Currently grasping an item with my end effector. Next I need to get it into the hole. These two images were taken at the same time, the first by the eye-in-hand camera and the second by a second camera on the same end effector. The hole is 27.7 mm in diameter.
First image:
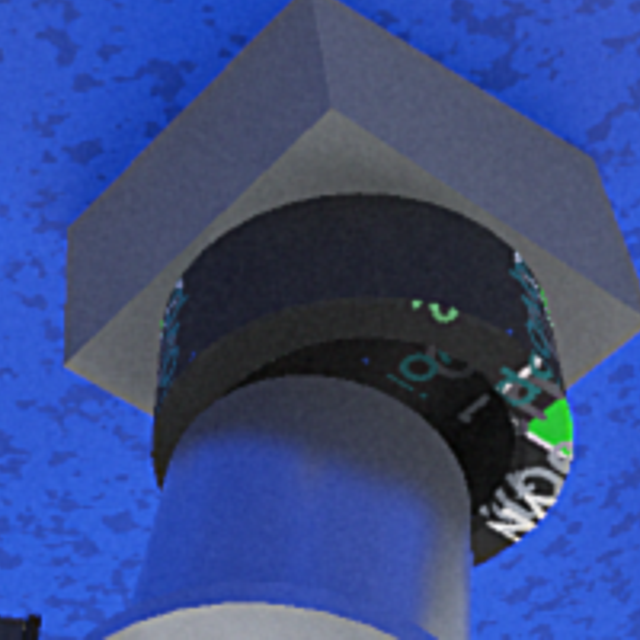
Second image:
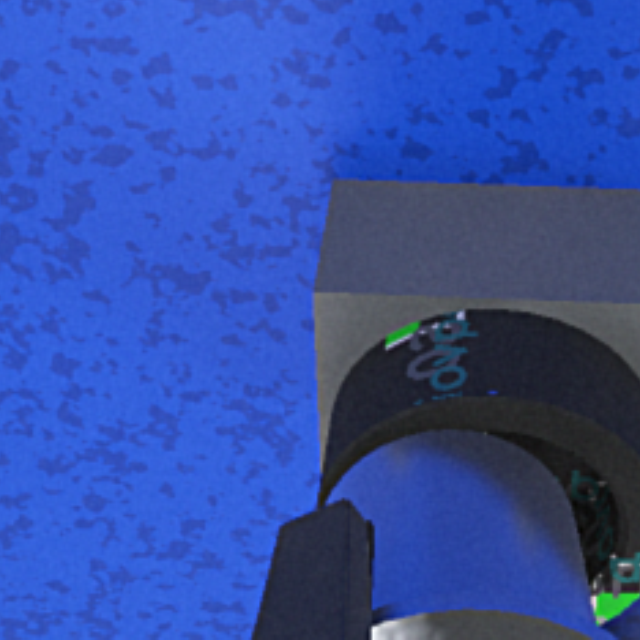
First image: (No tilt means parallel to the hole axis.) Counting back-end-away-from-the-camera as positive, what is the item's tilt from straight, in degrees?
-12 degrees
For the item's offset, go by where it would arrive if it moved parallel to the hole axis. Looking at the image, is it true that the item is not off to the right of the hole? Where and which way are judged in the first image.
Yes
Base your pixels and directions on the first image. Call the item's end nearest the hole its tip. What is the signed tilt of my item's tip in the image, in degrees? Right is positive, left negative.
6°
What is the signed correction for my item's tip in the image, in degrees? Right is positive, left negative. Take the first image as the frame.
-6°
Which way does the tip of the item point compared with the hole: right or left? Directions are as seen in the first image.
Right
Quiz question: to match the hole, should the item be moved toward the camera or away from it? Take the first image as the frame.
Toward it
